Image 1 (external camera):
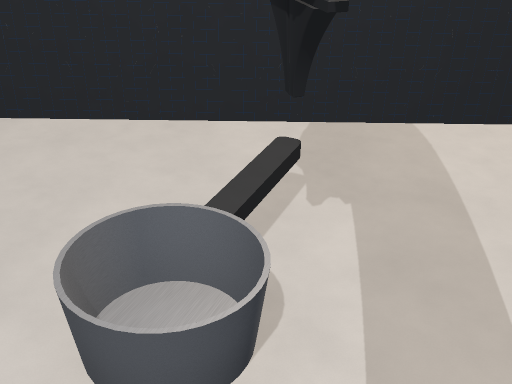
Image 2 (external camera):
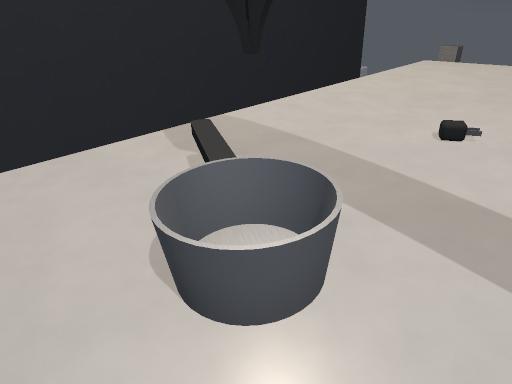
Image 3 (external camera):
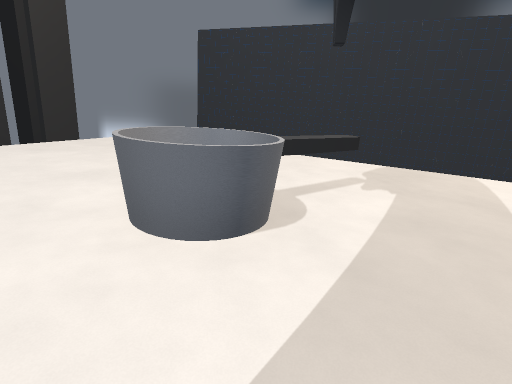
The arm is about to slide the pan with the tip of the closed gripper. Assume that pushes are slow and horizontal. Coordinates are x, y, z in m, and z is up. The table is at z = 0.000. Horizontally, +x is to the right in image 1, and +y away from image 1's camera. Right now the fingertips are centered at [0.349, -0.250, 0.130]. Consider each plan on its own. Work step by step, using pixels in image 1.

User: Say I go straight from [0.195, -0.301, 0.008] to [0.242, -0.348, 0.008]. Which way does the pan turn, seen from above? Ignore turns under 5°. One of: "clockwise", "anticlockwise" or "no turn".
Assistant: Center of mass: [177, 296]
Path: [46, 300] to [104, 356]
Looking along the push, its line passes 0.051 m right of the center of mass.
Pushing on the right turns it counterclockwise.
Answer: anticlockwise

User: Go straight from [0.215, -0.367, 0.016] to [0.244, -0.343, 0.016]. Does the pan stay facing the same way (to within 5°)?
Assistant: Center of mass: [177, 296]
Path: [43, 372] to [107, 340]
Looking along the push, its line passes 0.001 m left of the center of mass.
That leaves almost no lever to turn it.
Answer: Yes.

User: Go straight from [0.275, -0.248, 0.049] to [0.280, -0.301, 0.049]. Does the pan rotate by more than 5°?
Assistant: Center of mass: [177, 296]
Path: [180, 204] to [177, 250]
Looking along the push, its line passes 0.001 m left of the center of mass.
That leaves almost no lever to turn it.
Answer: No
